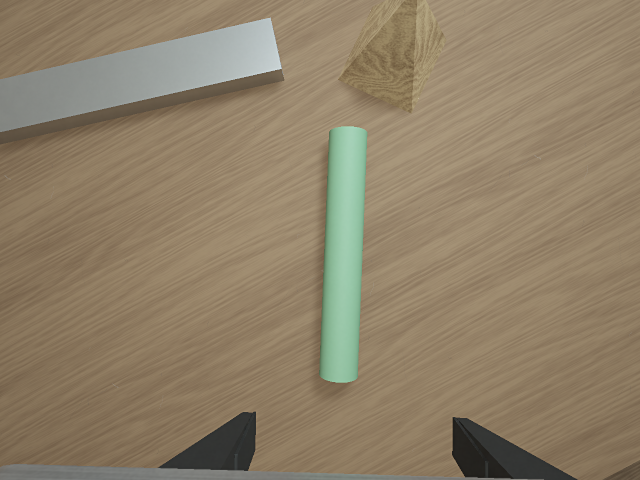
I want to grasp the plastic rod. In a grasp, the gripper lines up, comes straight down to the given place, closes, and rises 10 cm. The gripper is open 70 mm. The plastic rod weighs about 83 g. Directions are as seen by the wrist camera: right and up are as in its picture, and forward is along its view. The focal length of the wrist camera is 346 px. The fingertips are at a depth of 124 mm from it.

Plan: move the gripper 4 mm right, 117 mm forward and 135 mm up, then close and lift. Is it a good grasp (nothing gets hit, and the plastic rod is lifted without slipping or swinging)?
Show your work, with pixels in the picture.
Open fingertips: (292, 144) and (392, 145)
Their height above the table: 14 mm
Way in: clear.
The fingers overlap it by 13 mm from their tips.
Width at the pads: 26 mm
Once gripped, the pads press on it about 5° from head-on.
Weight: about 83 g
Center of mass: (343, 253), 75 mm horizontally from the middle of where it's gripped
The pads can hold that.
Answer: Yes

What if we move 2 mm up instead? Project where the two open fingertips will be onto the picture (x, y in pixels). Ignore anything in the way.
(254, 425) and (451, 430)

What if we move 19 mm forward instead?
(264, 404) and (434, 409)
